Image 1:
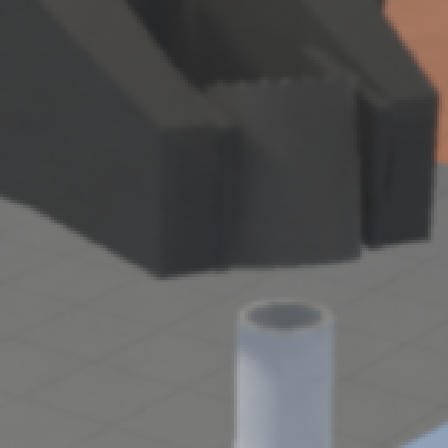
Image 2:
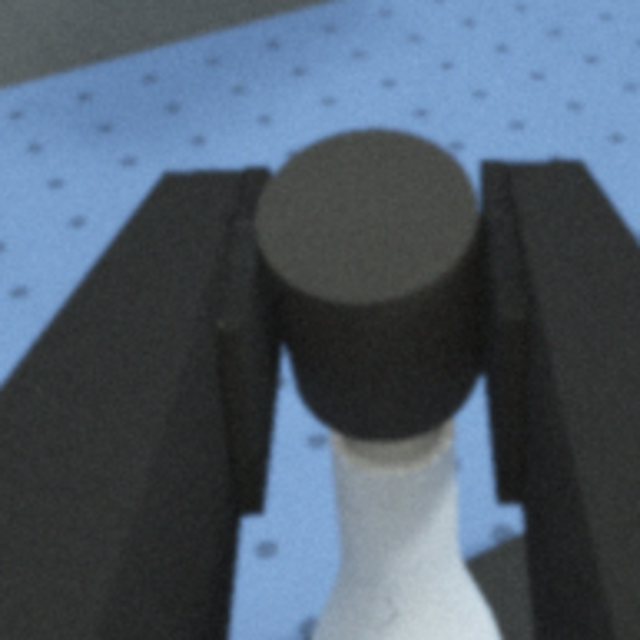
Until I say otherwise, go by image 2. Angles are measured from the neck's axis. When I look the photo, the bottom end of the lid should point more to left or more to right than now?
left
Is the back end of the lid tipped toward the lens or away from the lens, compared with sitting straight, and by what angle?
Toward the lens, 15°
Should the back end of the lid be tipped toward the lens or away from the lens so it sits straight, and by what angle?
Away from the lens, 15°
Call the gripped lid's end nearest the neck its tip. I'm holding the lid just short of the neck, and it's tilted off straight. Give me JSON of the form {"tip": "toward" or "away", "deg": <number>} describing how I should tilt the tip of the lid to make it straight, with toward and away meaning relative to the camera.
{"tip": "toward", "deg": 15}
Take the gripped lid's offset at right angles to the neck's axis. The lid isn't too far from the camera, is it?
Yes, it is.
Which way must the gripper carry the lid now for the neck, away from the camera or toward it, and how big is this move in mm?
Toward the camera, 1.0 mm.
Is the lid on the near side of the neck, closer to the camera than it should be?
No
